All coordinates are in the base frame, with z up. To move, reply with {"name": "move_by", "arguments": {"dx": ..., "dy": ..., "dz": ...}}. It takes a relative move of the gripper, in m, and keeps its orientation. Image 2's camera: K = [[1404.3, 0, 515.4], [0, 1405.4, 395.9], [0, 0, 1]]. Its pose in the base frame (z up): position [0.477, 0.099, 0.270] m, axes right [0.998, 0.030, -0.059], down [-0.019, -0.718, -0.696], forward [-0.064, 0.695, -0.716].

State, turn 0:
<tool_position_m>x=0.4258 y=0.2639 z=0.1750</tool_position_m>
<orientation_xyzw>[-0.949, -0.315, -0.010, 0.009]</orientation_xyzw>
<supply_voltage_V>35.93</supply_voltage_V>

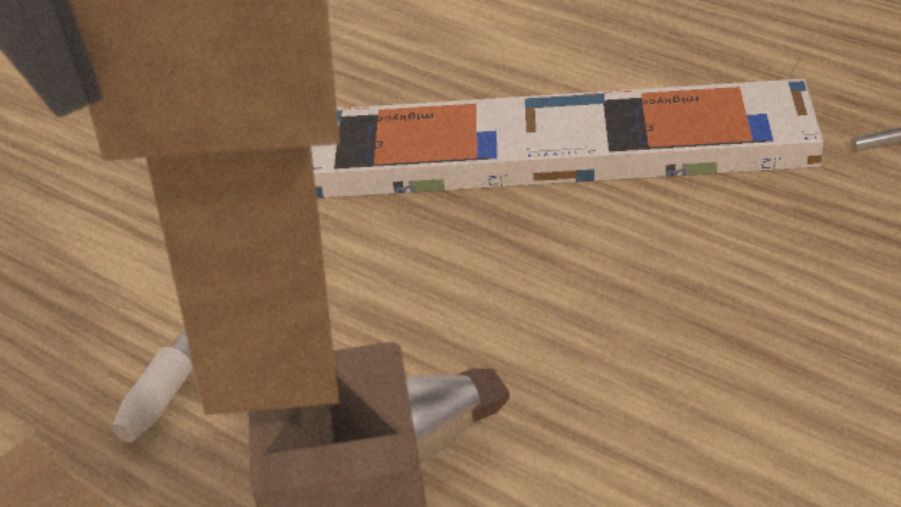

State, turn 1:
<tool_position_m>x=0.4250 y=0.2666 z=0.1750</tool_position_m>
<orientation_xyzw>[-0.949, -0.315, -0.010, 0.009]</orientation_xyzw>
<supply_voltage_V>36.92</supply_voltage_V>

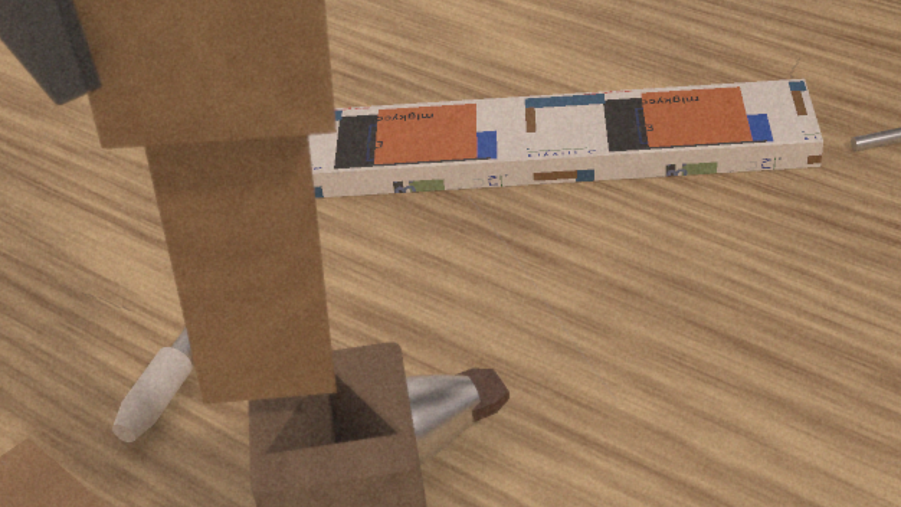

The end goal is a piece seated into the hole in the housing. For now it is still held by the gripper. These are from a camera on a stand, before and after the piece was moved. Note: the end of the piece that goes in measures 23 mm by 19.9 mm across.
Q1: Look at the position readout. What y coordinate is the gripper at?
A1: 0.2666 m
